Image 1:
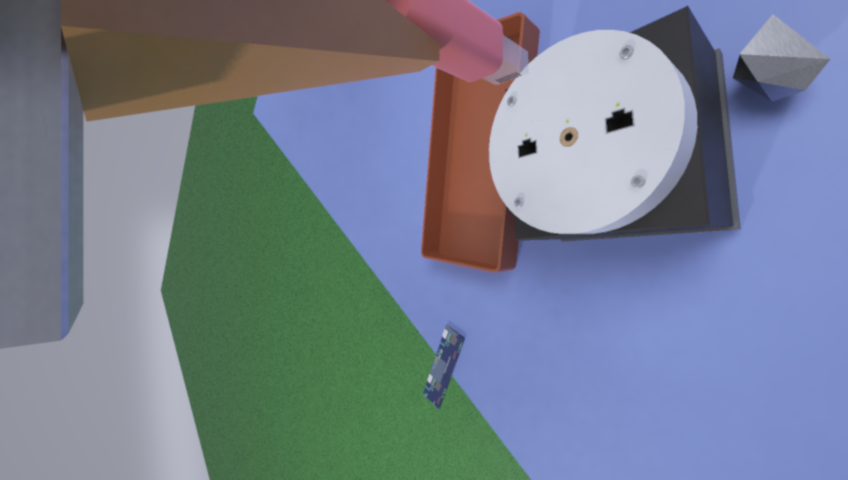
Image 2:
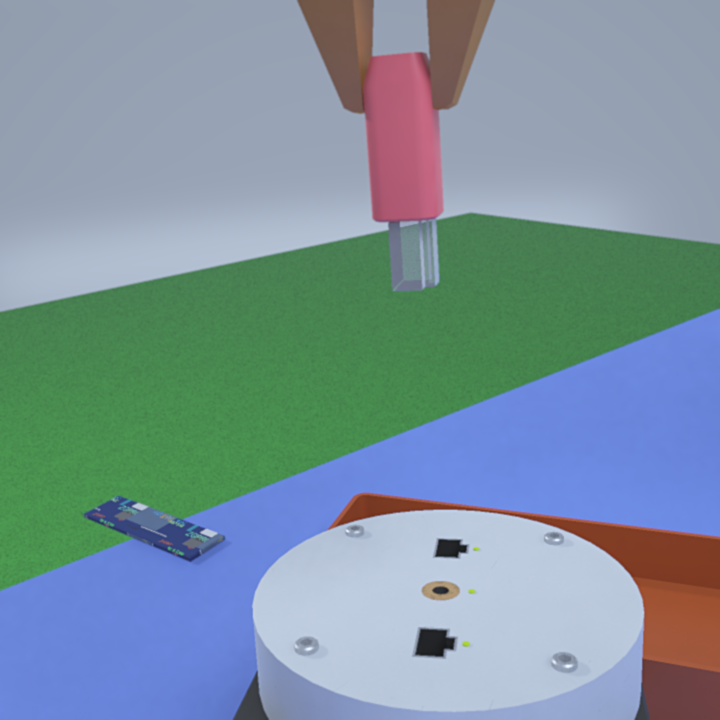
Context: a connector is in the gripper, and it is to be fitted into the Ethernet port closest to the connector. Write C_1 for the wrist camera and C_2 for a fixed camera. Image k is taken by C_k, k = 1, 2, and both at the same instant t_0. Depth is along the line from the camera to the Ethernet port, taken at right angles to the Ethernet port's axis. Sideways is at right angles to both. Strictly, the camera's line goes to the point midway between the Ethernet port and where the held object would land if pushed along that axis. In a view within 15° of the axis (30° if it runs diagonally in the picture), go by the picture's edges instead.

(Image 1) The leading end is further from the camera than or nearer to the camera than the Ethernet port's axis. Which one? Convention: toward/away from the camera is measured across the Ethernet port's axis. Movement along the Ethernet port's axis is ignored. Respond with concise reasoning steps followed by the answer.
Image 1: leading end at (512, 69), Ethernet port at (619, 122)
Image 2: leading end at (412, 285), Ethernet port at (431, 642)
Let g be the gap along the axis, d the offset away from image 1's camera, and s the offset downward in image 1
s ≈ 1.3 mm
In image 1 it looks 36.0 mm out along the axis: 0.42 g + 0.91 d - 0.01 s = 36.0
In image 2 it looks 75.1 mm out along the axis: 0.84 g + 0.35 d + 0.41 s = 75.1
Solving: g = 89.5 mm, d = -1.7 mm
Answer: nearer
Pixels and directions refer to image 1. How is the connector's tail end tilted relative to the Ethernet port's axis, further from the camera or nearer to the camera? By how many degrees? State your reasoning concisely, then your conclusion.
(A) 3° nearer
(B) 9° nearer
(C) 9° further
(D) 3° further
Leading end at (512, 69)
30 mm back along its center line: (448, 33)
If it were straight, that would be at (444, 33)
The difference has a component of 3.7 px nearer to the camera
At about 2.46 px/mm, that's 3.7 / 2.46 = 1.5 mm
Its tail end leans asin(1.5 / 30) = 3° that way, so its leading end points further from the camera
Answer: A
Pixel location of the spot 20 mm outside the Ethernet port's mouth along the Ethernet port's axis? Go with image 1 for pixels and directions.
(602, 112)
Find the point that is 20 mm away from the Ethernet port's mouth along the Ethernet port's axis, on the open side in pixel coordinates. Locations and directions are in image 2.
(429, 568)
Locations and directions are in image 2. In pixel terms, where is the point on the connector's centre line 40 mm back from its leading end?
(401, 96)
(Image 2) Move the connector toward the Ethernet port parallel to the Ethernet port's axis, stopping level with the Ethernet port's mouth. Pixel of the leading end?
(424, 642)
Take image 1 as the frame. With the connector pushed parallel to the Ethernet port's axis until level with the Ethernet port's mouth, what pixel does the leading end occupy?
(619, 125)
